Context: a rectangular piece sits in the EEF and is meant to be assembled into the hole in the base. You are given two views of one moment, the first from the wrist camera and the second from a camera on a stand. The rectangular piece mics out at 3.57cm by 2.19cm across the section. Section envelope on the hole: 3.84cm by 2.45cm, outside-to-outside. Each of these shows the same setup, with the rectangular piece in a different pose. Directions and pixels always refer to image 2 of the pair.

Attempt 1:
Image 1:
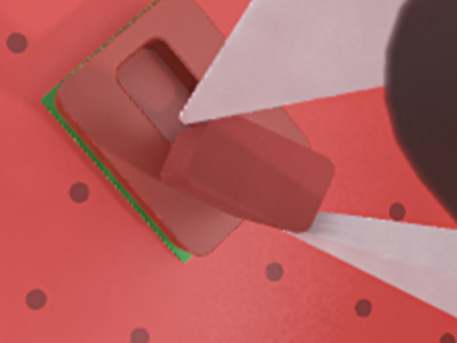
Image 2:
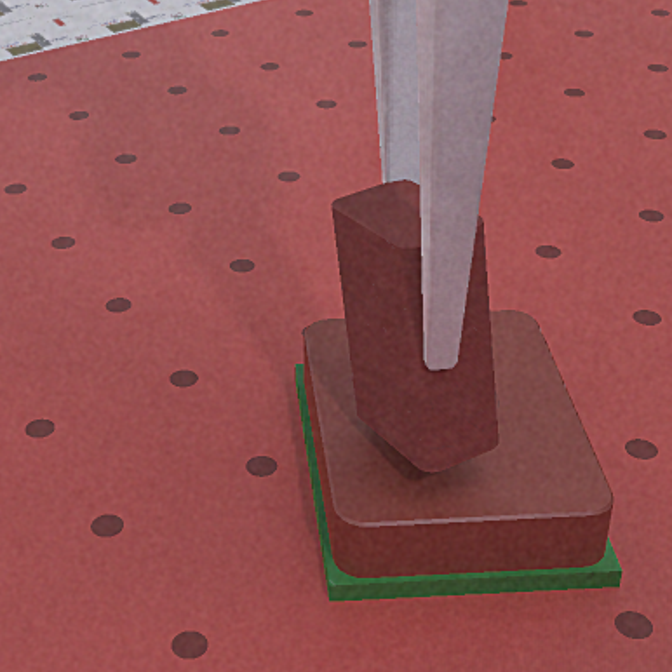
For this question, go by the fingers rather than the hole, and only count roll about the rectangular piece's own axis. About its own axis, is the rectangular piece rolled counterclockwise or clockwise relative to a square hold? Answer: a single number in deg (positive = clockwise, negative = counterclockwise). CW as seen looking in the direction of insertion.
-21.7
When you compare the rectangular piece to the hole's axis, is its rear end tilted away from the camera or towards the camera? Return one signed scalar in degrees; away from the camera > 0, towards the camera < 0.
5.1
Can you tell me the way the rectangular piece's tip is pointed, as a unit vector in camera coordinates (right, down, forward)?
[0.16, 0.89, 0.43]

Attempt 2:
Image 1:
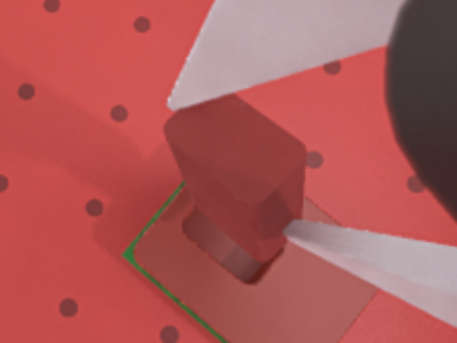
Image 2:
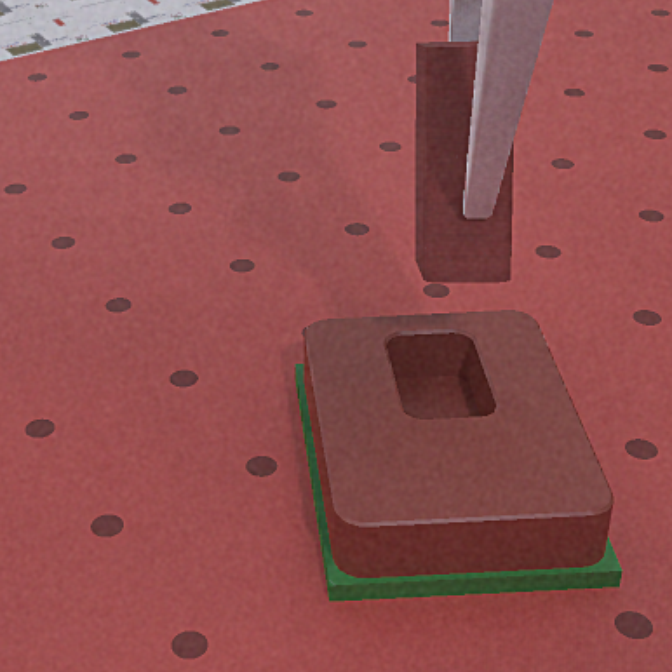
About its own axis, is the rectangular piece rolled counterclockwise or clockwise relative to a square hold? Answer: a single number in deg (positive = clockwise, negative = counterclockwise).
-0.5
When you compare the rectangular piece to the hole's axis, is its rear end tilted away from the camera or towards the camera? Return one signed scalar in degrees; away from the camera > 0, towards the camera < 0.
20.3
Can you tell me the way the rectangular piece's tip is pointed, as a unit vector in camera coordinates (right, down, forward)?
[0.03, 0.98, 0.20]

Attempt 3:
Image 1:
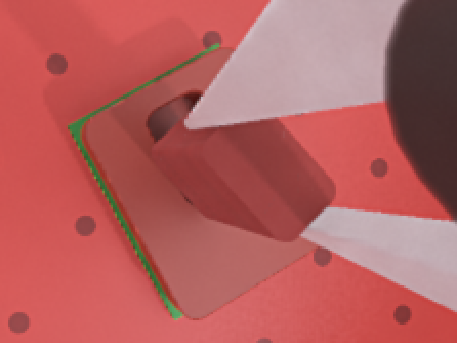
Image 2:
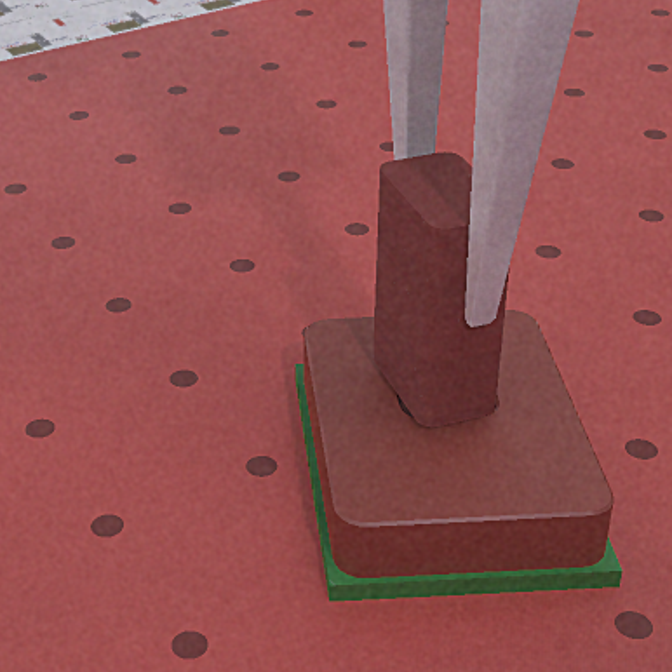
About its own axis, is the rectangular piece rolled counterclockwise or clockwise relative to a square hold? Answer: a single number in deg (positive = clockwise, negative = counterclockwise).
-0.3
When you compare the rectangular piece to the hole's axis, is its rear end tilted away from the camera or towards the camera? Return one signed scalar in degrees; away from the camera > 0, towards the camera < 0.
0.0
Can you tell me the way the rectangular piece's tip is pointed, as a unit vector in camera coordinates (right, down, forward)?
[0.04, 0.85, 0.53]

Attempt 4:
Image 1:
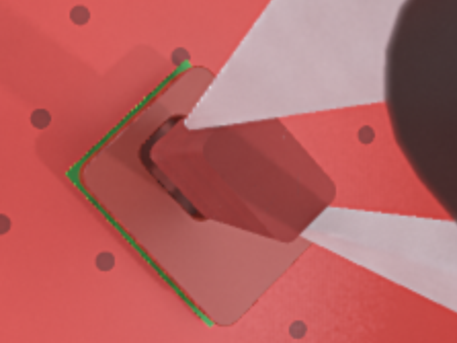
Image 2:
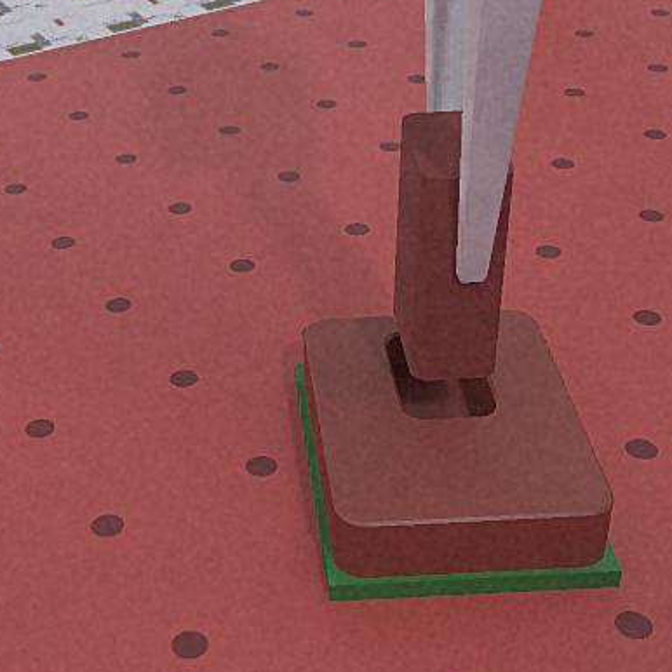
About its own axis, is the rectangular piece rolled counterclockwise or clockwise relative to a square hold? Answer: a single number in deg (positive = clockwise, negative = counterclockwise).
0.0
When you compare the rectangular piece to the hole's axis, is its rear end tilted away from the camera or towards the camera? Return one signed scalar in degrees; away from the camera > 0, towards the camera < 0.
0.0
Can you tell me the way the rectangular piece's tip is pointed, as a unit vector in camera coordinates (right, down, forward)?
[0.04, 0.85, 0.53]

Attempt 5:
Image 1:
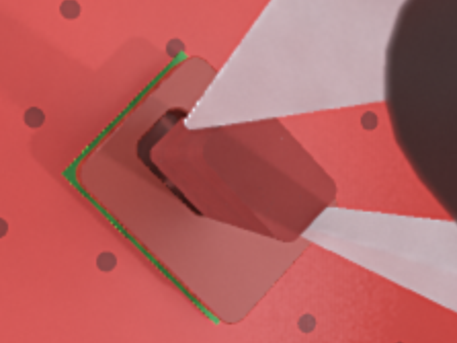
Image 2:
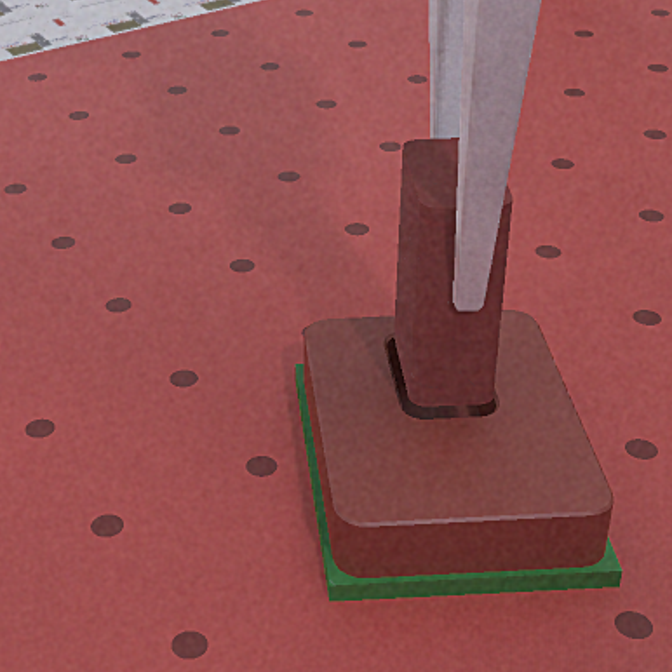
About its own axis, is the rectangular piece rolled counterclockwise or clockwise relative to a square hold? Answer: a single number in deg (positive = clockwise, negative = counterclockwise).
-1.3
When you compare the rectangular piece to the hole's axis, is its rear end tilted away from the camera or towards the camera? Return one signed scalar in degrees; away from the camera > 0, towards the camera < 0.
0.0
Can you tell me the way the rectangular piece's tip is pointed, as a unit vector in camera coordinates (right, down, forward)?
[0.04, 0.85, 0.53]

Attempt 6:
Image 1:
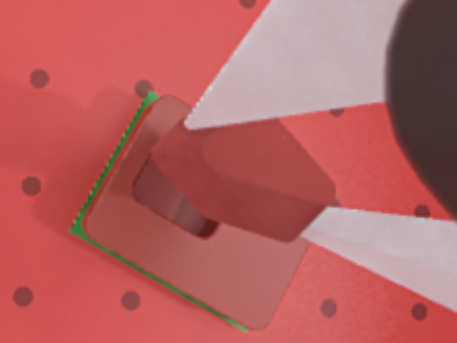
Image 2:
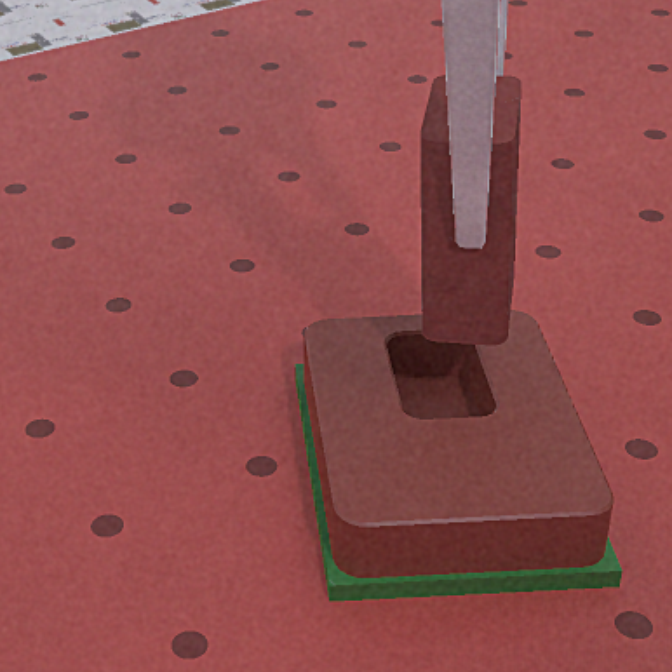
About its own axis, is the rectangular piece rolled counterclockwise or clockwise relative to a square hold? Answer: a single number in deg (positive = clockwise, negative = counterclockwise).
0.0
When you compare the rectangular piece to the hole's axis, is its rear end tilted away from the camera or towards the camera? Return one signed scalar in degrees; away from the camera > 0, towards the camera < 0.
-2.0
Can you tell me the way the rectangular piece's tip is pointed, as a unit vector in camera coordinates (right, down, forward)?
[0.10, 0.83, 0.55]
